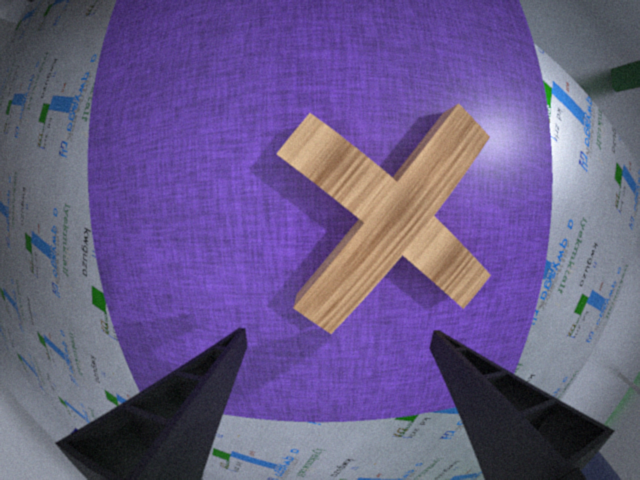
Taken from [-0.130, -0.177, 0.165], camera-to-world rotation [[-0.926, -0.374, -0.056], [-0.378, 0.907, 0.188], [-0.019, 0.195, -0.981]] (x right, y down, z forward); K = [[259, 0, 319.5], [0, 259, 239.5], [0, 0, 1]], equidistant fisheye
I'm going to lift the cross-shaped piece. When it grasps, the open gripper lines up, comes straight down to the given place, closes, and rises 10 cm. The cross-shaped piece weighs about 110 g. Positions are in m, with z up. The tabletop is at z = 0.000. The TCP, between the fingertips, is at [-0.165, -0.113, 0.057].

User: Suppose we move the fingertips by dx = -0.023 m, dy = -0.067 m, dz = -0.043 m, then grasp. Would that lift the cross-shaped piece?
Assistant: Yes

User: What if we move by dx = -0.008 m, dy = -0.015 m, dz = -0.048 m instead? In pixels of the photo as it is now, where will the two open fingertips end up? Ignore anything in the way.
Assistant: [284, 284] and [425, 285]

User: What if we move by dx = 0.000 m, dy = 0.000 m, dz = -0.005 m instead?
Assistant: [249, 332] and [427, 334]

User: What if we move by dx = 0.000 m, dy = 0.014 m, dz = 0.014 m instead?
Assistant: [232, 373] and [425, 376]

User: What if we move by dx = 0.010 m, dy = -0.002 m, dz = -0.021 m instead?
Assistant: [242, 308] and [406, 312]
